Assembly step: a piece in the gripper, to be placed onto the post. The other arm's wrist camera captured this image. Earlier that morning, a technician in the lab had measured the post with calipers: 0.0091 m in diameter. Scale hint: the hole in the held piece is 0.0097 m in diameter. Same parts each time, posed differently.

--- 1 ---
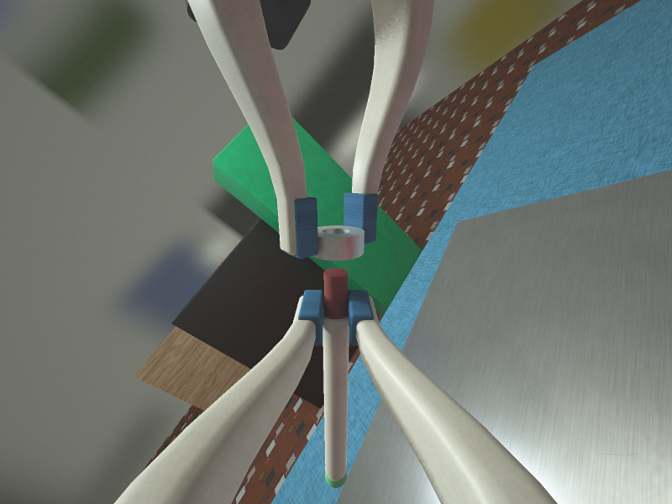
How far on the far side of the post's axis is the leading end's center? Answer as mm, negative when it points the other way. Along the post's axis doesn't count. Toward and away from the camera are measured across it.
0.0
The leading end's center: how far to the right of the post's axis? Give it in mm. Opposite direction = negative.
0.0
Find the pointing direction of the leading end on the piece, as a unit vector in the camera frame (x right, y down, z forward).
[0.00, 0.96, 0.30]
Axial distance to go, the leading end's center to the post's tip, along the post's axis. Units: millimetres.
7.9 mm

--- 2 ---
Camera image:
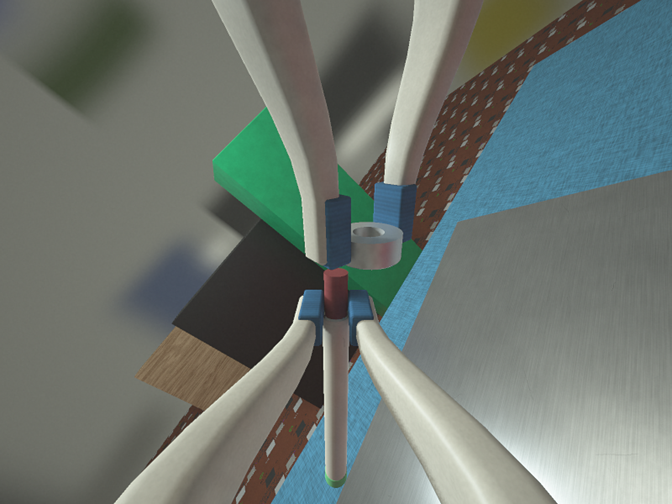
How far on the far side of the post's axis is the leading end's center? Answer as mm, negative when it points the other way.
-12.0
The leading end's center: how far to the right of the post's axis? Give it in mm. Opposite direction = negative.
+10.8
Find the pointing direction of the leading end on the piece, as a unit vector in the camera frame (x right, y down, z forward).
[0.02, 0.92, 0.40]
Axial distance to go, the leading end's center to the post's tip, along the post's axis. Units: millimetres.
10.7 mm

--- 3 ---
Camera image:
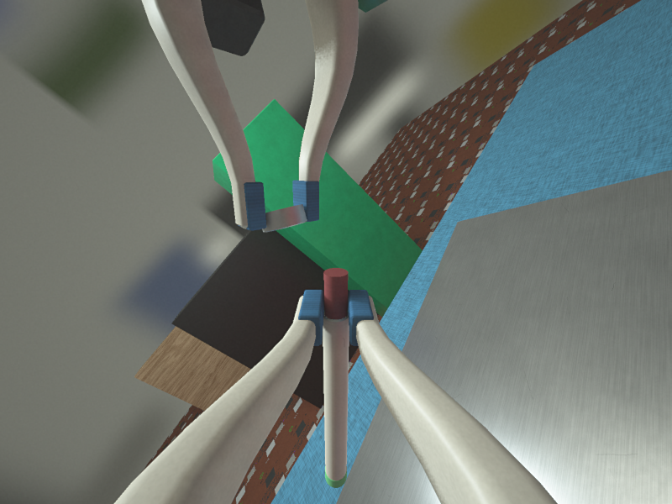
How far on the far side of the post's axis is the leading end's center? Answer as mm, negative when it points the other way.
+26.6
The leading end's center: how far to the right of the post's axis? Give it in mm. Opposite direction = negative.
-20.0
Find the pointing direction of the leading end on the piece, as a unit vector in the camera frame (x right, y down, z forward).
[0.24, 0.95, 0.19]
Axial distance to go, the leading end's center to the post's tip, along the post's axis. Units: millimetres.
12.5 mm

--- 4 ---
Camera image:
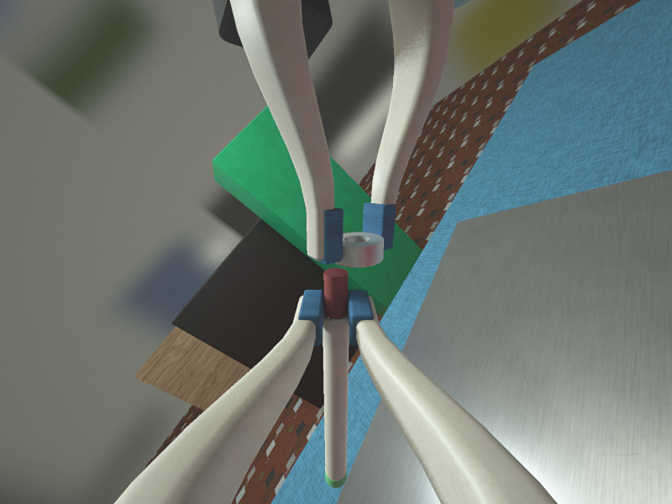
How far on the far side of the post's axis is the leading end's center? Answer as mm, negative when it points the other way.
+6.4
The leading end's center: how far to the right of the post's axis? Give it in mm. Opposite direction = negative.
+8.1
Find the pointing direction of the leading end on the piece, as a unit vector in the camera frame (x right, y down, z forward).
[0.04, 0.95, 0.32]
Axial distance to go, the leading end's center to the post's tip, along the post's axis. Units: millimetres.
3.6 mm

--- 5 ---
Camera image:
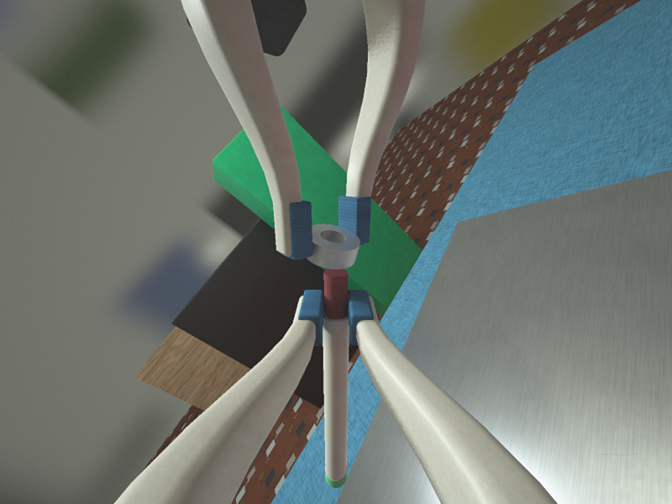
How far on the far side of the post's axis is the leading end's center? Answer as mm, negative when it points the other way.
+3.5
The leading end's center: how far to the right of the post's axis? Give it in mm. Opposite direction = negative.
-2.6
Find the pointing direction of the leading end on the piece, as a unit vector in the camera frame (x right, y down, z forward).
[-0.21, 0.85, 0.49]
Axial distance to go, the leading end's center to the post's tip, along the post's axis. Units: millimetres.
5.9 mm

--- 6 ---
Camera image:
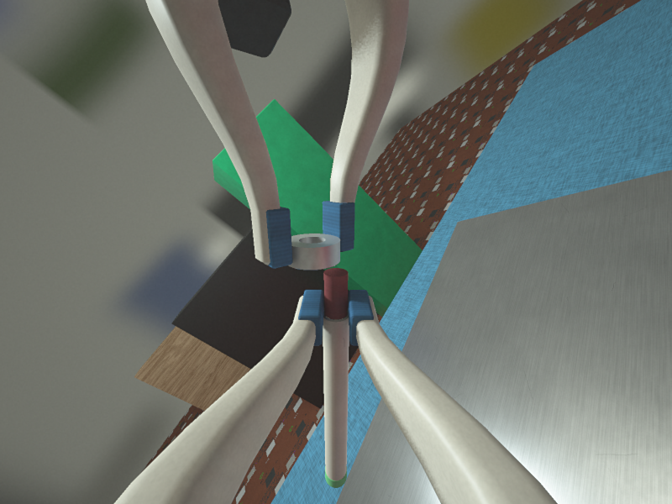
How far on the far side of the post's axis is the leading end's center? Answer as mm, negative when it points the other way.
+0.5
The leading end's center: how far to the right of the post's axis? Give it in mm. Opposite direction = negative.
-8.5
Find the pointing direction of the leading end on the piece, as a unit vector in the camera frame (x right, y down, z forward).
[0.00, 0.96, 0.30]
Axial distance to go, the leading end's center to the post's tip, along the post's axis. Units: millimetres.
4.6 mm
